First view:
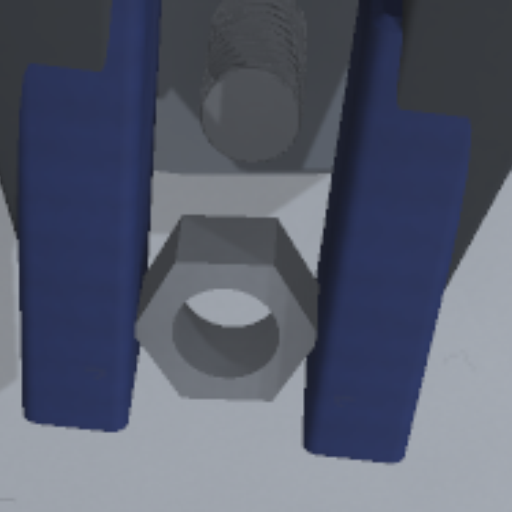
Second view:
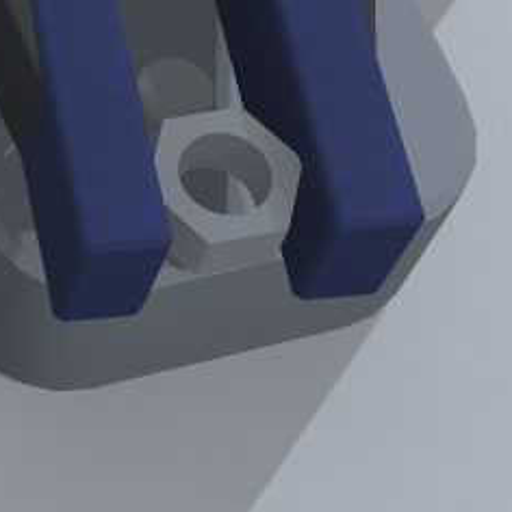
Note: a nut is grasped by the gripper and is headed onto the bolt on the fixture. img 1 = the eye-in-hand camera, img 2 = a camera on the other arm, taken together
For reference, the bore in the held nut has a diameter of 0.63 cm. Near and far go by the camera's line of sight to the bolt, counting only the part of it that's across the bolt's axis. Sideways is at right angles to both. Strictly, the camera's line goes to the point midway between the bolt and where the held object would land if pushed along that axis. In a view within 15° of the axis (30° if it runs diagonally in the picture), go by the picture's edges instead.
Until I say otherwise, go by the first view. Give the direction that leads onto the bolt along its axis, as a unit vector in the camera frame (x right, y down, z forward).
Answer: [0.05, -0.76, 0.64]
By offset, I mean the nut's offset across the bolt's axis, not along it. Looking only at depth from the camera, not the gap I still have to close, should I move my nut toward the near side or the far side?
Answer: Toward the near side.
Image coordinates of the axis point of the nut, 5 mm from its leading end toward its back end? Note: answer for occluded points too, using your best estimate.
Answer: [225, 333]
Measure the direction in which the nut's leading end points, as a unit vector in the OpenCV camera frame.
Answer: [0.05, -0.75, 0.66]
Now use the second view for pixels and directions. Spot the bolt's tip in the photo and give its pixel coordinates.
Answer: [176, 90]
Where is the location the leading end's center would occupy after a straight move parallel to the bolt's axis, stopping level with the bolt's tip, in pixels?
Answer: [206, 216]
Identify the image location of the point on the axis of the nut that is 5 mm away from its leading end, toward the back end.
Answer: [224, 174]
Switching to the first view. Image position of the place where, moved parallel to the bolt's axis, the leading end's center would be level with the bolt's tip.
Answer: [232, 269]
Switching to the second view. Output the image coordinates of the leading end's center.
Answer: [210, 208]
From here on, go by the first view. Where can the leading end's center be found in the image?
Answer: [231, 283]
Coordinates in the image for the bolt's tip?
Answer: [250, 118]
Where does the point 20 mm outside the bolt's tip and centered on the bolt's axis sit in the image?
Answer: [227, 343]
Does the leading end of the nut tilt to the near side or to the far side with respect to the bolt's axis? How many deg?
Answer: far side, 1.1°
